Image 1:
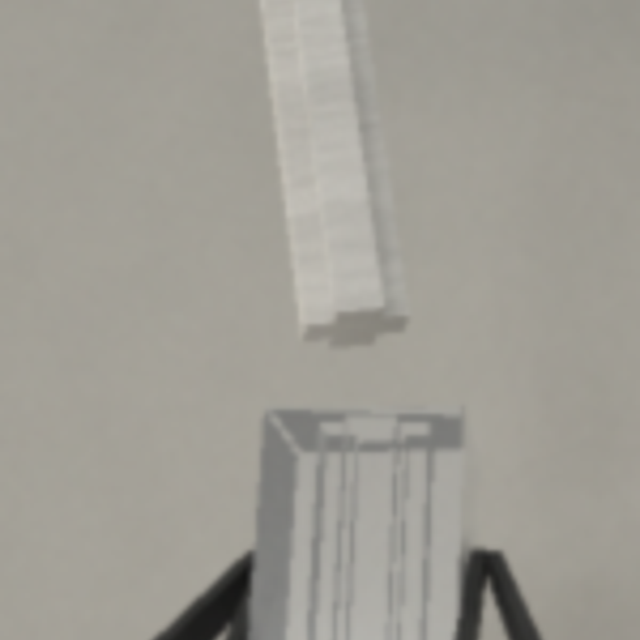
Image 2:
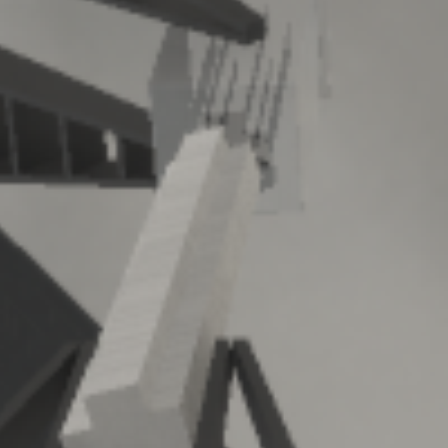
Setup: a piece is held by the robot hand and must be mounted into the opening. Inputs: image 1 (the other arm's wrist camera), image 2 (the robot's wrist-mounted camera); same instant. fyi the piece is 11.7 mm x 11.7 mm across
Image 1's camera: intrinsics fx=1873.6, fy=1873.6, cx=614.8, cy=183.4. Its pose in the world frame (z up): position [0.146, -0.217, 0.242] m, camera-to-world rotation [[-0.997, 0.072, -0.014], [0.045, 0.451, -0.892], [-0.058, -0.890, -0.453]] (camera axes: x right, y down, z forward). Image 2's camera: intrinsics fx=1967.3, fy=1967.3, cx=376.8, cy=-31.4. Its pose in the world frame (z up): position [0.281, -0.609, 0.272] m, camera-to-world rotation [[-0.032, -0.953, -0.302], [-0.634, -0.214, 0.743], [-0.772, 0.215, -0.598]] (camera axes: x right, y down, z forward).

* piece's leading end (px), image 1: (355, 328)
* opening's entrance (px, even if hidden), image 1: (377, 429)
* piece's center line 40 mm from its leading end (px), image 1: (313, 21)
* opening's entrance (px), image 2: (226, 150)
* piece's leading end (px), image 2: (215, 170)
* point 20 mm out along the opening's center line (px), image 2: (210, 218)
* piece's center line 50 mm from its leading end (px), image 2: (173, 301)
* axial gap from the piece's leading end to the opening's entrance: 0.012 m
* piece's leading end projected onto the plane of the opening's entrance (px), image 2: (224, 132)
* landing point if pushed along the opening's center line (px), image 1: (350, 429)
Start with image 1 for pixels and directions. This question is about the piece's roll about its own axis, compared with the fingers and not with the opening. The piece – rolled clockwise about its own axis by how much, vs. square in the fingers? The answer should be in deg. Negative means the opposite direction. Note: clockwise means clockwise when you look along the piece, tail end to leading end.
-13
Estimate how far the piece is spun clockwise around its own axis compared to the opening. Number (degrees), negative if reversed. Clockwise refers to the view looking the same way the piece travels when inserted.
-13
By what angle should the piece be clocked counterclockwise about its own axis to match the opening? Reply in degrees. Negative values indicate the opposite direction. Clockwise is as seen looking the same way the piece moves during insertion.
-13
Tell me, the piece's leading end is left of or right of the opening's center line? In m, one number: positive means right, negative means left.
-0.003
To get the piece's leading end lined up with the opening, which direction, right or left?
right
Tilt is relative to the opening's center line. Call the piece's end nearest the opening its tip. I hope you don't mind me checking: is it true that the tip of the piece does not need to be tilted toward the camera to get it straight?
Yes
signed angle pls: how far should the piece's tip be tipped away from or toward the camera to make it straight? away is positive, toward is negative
+3°
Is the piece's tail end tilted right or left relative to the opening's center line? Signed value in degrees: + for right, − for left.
-10
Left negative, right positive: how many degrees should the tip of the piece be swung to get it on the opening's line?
-10°
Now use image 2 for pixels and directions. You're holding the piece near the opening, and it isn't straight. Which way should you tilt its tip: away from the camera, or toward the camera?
toward
